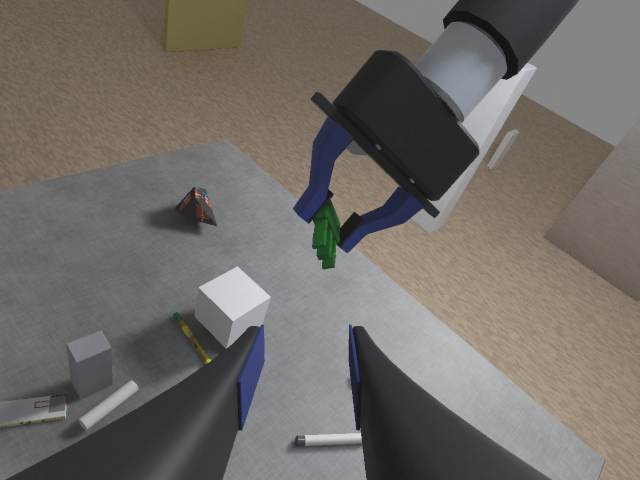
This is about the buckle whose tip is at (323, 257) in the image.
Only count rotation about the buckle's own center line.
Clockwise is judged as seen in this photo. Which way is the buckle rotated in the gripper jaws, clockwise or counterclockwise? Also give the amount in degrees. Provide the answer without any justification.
25° clockwise
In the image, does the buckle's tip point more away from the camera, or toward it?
toward
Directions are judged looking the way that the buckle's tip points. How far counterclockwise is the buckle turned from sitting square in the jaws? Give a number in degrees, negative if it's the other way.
25
